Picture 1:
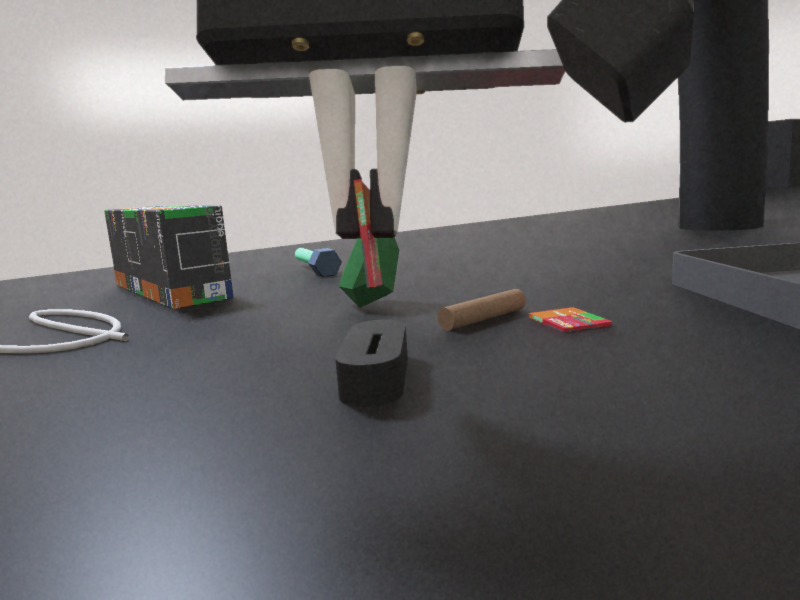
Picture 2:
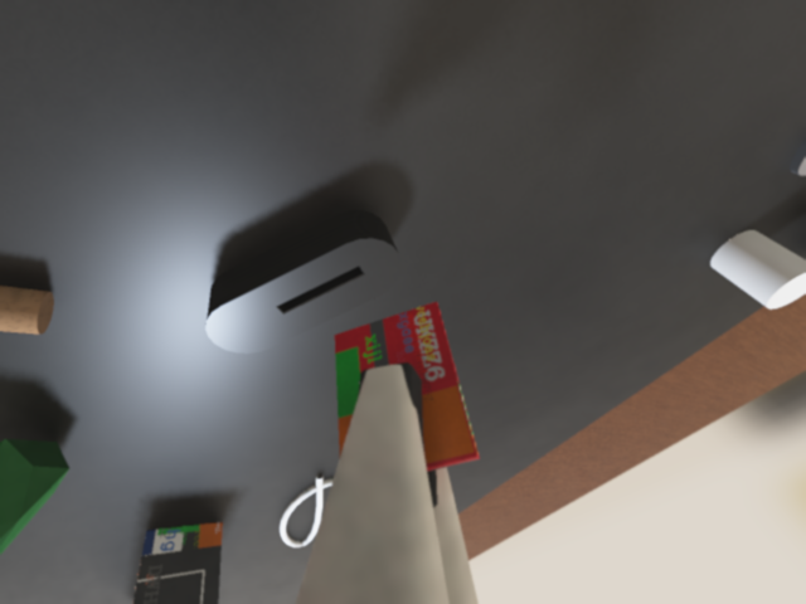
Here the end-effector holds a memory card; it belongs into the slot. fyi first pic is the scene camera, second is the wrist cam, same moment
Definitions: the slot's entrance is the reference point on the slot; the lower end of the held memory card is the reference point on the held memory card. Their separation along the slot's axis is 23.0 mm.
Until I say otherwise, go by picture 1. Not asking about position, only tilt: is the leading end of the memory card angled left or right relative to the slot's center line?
right
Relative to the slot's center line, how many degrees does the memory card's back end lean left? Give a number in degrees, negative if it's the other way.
2
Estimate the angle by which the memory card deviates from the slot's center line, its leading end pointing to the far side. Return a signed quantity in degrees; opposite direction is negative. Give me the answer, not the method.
-10
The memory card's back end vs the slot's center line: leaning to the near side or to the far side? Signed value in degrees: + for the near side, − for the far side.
-10
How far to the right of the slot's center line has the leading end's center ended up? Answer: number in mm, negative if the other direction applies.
1.7
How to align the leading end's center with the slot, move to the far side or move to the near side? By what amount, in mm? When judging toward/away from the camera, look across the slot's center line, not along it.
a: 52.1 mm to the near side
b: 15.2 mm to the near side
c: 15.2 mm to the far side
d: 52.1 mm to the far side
c
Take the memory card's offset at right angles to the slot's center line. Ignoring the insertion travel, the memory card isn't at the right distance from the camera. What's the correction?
Move it farther from the camera.
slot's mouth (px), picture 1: (374, 343)
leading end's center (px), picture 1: (375, 286)
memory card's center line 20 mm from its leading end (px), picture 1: (367, 223)
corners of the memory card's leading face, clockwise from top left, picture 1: (366, 288), (376, 285), (382, 285), (373, 287)
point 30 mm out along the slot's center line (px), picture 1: (367, 258)
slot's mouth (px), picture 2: (320, 290)
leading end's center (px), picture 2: (385, 320)
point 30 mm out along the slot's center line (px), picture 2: (337, 381)
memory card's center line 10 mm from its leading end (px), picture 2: (391, 360)
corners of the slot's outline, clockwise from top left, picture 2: (277, 306), (359, 266), (363, 274), (283, 313)
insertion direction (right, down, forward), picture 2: [-0.25, -0.68, 0.69]
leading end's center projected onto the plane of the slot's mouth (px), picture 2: (364, 257)
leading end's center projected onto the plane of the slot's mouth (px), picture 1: (380, 355)
